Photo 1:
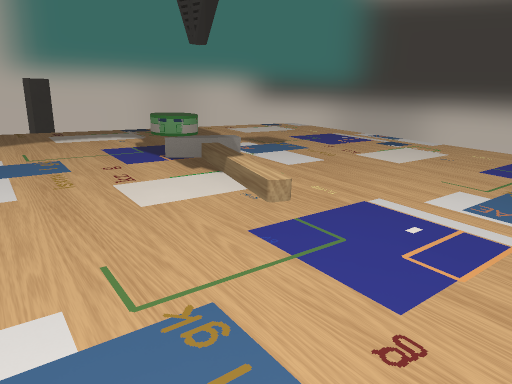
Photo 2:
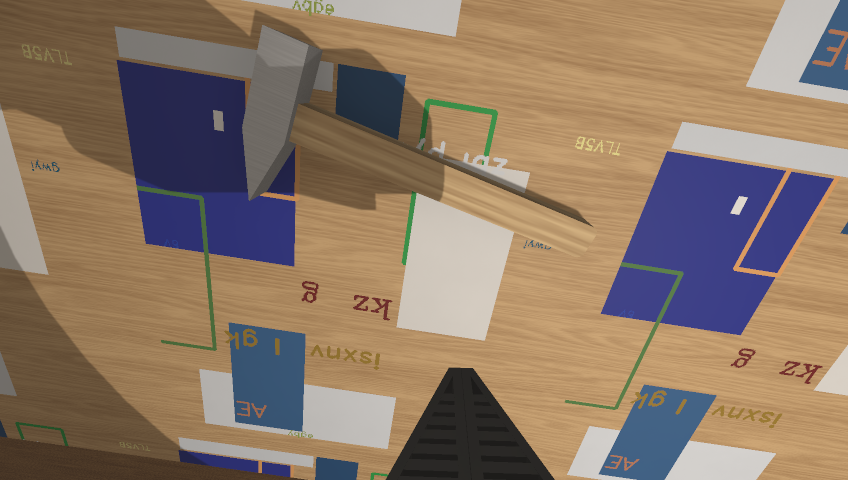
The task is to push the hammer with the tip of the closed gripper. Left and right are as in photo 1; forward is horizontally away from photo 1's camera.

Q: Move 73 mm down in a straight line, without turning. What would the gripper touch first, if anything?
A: Nothing
